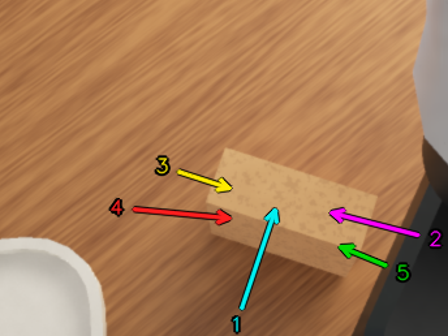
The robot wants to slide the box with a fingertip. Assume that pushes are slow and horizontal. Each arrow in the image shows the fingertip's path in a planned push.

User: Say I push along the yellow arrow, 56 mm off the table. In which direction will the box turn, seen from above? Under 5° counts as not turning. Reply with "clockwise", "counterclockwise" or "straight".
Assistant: straight
